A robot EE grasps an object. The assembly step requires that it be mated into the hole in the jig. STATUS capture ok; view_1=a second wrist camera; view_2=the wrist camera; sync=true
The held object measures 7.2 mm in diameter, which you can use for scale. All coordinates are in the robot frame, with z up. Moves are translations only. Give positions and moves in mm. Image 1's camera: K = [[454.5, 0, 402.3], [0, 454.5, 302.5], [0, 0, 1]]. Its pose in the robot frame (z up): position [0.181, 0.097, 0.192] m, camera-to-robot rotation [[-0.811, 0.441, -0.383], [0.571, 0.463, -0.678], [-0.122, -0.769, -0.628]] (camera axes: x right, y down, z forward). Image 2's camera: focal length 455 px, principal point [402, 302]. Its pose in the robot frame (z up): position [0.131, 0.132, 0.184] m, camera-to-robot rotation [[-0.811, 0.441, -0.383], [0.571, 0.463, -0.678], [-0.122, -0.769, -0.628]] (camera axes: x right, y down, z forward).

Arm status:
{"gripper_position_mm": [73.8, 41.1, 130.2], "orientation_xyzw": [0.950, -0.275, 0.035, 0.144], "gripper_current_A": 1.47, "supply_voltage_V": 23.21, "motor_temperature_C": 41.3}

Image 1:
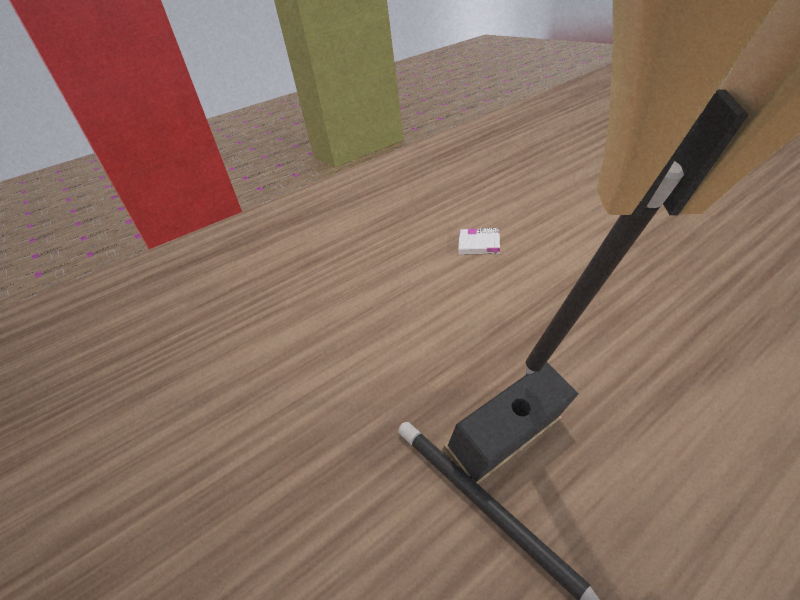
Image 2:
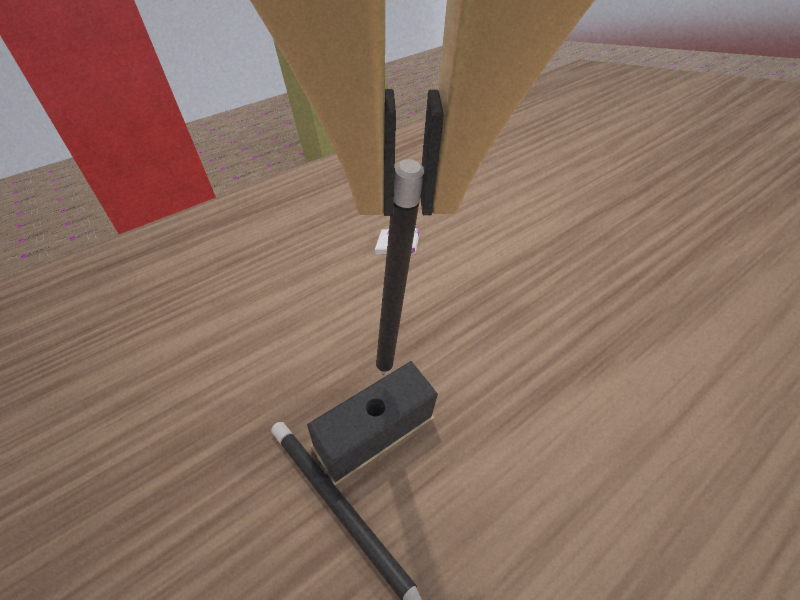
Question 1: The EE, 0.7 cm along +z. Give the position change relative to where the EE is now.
[0.0, 0.0, 7.0]
